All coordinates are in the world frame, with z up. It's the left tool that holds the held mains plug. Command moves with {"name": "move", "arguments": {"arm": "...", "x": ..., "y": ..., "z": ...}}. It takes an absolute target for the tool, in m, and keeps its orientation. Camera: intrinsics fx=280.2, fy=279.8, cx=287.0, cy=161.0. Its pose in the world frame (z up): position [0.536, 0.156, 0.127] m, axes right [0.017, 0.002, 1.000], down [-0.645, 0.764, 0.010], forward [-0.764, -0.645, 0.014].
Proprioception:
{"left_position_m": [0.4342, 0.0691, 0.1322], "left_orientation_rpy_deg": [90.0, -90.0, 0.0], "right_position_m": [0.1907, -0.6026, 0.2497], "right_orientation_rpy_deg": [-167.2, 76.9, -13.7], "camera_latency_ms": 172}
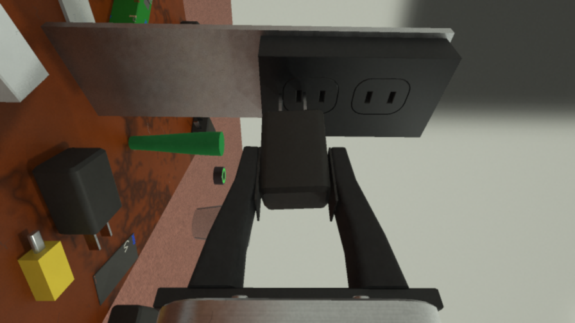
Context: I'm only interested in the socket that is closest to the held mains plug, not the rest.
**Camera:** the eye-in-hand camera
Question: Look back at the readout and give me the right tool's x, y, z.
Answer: [0.1907, -0.6026, 0.2497]
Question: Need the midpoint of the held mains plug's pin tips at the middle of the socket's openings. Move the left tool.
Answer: {"name": "move", "arguments": {"arm": "left", "x": 0.4321, "y": 0.0666, "z": 0.1421}}
